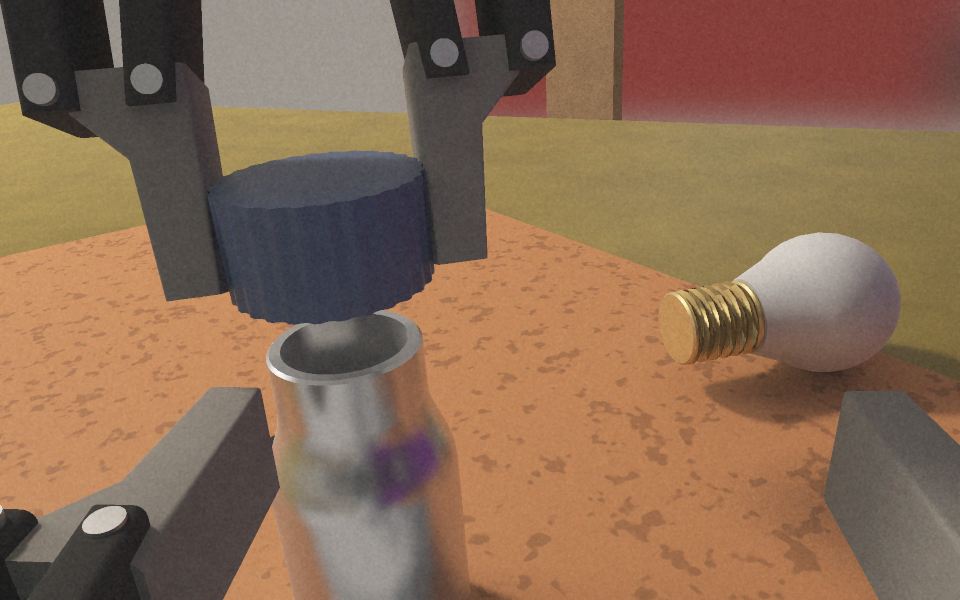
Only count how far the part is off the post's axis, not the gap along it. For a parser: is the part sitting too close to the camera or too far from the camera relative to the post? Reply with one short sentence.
It is too close to the camera.
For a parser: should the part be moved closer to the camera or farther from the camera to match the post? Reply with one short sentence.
It should be moved farther from the camera.
